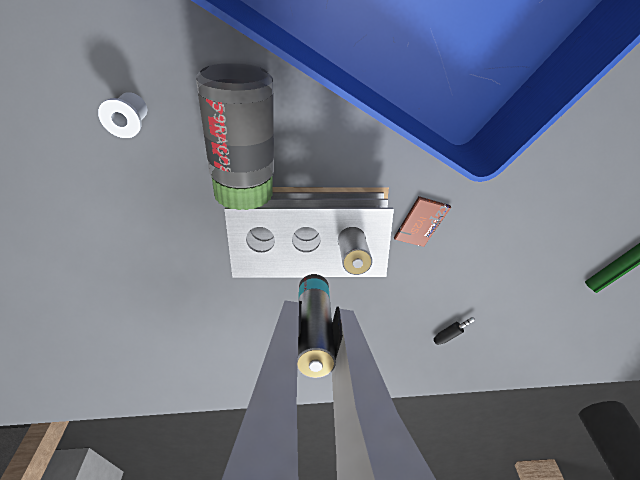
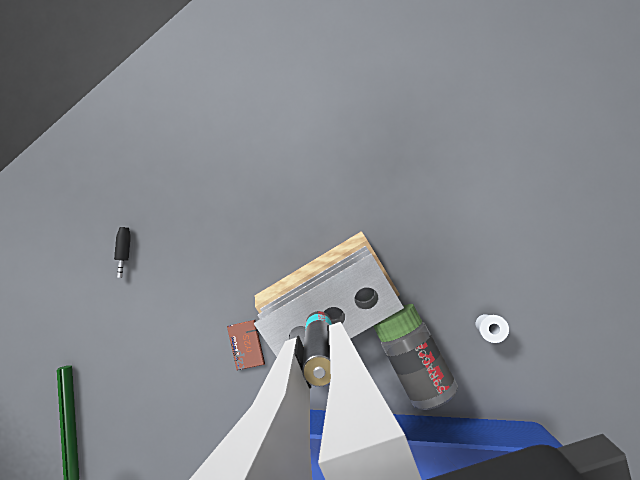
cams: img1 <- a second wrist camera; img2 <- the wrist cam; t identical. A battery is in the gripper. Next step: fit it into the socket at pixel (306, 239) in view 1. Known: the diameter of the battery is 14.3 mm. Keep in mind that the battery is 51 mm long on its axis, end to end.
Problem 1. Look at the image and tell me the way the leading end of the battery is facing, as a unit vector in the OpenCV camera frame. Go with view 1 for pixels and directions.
[-0.03, -0.45, 0.89]
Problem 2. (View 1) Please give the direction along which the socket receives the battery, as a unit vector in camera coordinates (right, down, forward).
[-0.03, -0.45, 0.89]
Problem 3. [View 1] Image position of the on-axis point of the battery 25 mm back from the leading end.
[314, 319]
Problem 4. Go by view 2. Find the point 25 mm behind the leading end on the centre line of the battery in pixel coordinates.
[318, 343]
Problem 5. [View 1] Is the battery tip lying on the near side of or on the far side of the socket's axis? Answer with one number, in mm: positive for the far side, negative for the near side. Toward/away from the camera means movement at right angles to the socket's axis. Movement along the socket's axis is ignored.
12.0
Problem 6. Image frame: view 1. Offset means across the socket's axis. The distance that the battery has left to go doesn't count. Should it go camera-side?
Yes.
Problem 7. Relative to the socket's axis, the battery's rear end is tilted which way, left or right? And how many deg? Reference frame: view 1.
0°
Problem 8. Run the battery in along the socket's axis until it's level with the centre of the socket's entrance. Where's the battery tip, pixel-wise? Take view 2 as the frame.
[318, 305]
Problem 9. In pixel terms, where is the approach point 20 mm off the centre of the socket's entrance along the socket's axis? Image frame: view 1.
[306, 257]
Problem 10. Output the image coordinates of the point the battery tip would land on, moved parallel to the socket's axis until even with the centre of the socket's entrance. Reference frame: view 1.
[313, 259]
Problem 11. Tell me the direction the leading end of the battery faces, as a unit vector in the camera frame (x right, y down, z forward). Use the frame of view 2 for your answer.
[0.00, -0.19, 0.98]
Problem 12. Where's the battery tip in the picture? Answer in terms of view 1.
[313, 286]
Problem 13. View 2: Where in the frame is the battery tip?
[318, 323]
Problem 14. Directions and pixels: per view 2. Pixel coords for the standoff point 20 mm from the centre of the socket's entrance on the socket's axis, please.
[335, 331]
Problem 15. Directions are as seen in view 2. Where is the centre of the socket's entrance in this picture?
[333, 318]
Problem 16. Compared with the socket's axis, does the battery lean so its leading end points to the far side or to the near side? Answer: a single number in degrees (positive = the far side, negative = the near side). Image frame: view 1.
0
